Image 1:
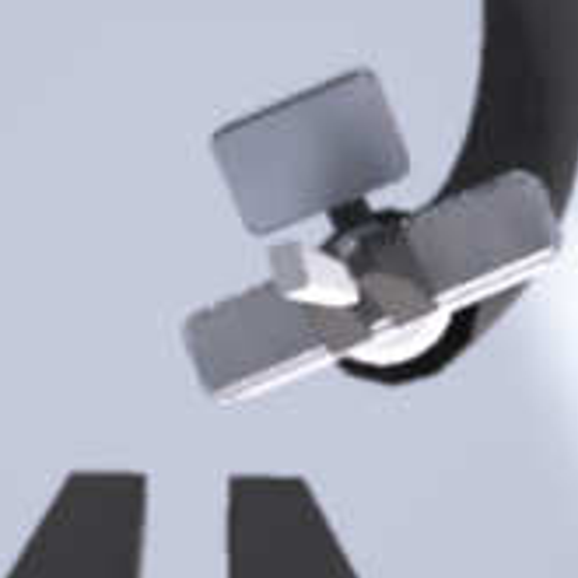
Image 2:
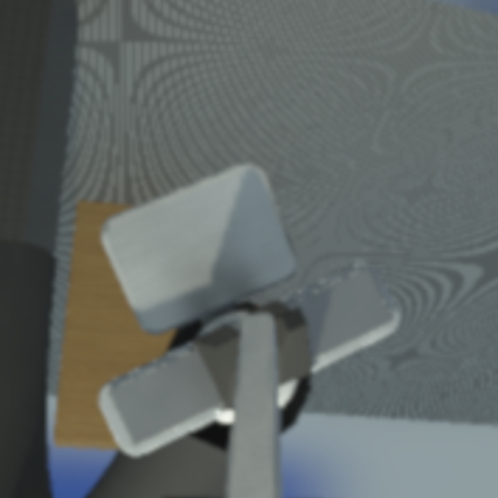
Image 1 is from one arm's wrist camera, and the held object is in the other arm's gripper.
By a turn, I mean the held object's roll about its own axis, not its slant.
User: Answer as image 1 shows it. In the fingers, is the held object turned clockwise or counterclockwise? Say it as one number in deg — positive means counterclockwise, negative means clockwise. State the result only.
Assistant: -8

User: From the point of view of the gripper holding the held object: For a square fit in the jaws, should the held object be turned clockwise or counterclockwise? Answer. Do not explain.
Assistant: clockwise
